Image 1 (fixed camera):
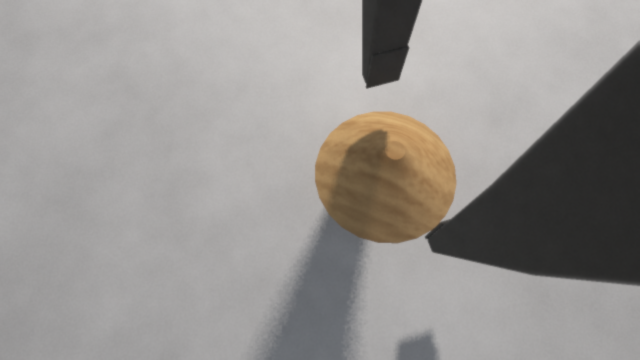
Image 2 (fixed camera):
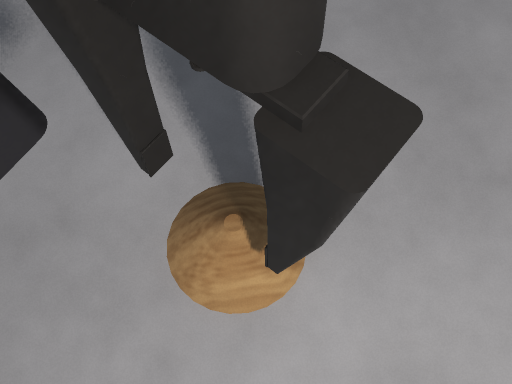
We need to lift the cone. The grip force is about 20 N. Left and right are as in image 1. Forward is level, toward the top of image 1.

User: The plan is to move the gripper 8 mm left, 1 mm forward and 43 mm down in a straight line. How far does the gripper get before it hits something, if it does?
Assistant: About 33 mm
